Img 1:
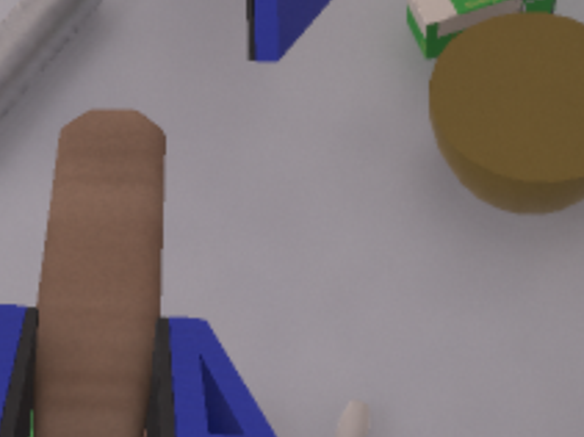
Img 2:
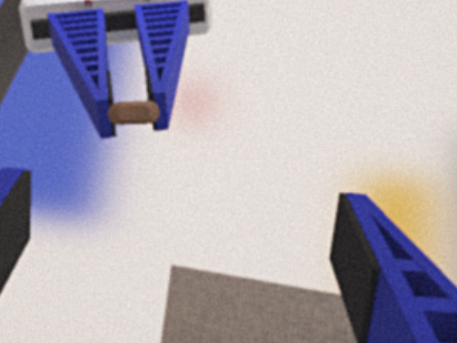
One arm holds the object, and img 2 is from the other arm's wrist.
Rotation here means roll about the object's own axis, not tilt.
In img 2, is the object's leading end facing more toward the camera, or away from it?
Toward
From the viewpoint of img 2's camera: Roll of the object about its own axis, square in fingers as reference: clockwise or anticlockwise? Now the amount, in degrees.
6° clockwise
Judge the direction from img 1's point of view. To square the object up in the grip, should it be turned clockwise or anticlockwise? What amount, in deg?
6° clockwise
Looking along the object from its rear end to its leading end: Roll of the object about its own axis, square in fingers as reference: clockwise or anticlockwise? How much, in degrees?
6° anticlockwise
